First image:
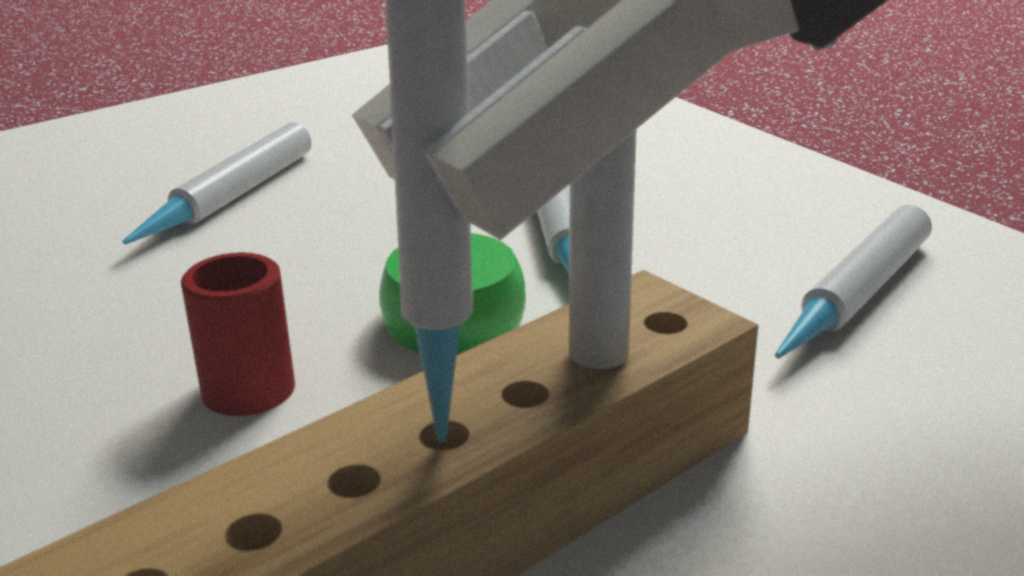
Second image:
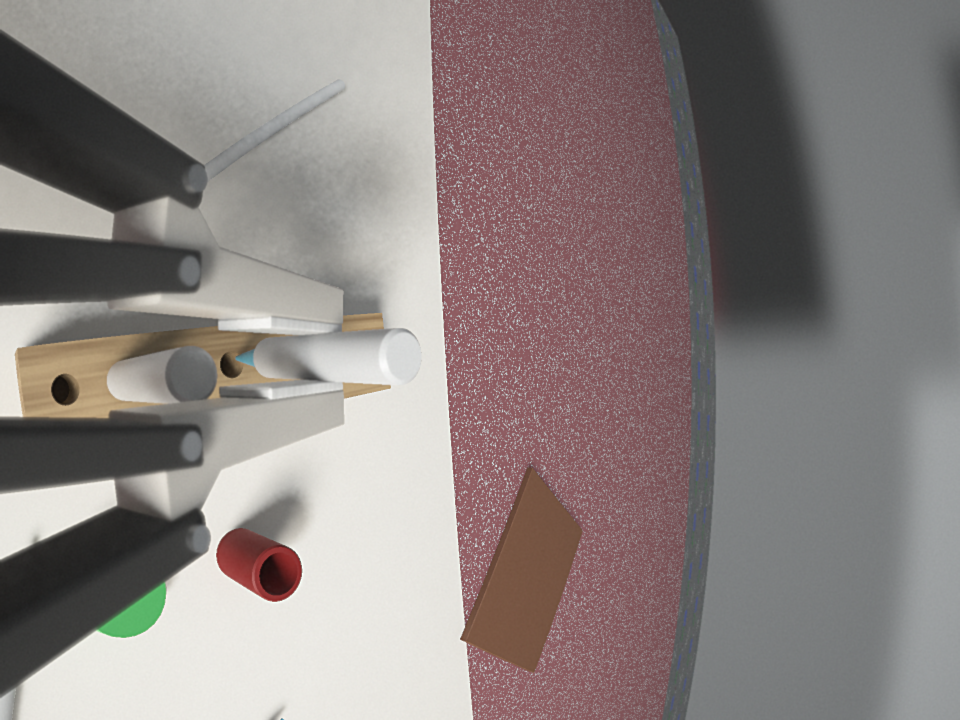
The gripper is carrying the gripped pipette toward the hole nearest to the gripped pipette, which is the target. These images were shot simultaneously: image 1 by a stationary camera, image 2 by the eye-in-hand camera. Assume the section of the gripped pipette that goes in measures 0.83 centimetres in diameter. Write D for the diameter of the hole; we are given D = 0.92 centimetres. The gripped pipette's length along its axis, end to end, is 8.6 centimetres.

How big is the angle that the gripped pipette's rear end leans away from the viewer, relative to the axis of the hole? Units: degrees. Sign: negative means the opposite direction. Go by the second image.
-3.2
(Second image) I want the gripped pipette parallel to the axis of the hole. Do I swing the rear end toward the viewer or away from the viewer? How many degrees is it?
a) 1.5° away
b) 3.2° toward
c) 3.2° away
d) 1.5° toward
c
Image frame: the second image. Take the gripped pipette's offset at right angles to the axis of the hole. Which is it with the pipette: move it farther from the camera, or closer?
Move it closer to the camera, 2 mm.
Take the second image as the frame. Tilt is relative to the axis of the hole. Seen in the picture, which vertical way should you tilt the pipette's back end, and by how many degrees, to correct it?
Up, 2.5°
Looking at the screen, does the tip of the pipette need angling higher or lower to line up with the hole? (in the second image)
Lower
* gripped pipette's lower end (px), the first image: (441, 439)
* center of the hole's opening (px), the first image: (444, 435)
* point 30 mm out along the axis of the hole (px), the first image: (435, 290)
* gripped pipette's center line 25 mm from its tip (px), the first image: (437, 314)
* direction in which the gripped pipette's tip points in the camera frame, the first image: [0.01, 0.90, 0.43]
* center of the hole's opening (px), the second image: (231, 364)
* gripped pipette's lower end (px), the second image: (237, 358)
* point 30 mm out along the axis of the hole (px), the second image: (275, 360)
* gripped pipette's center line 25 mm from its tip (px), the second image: (269, 357)
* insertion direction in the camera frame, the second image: [-0.80, 0.05, 0.59]
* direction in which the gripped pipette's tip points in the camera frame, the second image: [-0.77, 0.00, 0.63]
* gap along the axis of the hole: 1 mm
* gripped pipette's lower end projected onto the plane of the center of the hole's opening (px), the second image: (235, 358)
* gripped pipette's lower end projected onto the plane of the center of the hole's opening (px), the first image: (442, 444)
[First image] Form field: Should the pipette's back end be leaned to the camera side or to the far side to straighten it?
The back end should be leaned 3.9° to the camera side.
